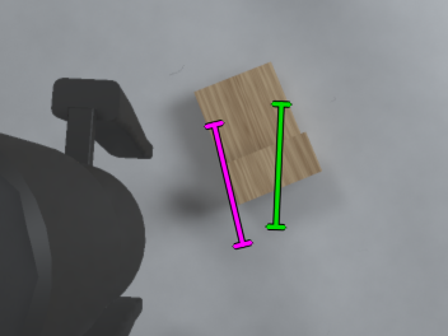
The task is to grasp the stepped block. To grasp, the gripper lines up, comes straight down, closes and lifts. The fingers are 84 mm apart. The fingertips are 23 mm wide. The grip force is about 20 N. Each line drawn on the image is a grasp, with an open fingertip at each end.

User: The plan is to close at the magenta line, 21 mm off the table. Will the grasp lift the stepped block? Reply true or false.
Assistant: true
